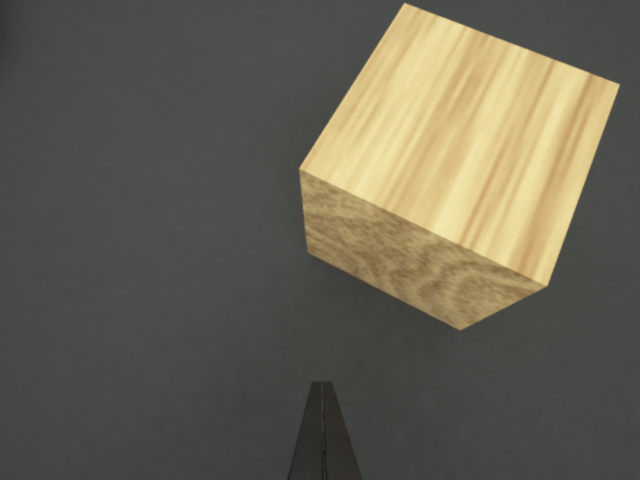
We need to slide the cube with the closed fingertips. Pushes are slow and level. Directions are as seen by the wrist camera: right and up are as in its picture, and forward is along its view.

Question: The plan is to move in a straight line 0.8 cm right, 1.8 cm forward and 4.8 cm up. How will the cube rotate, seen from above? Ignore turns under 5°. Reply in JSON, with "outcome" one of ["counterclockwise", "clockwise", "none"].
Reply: {"outcome": "clockwise"}

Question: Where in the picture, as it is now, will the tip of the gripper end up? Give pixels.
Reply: (350, 203)

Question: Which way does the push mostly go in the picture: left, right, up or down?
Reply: up

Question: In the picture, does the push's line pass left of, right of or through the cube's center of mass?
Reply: Left of it
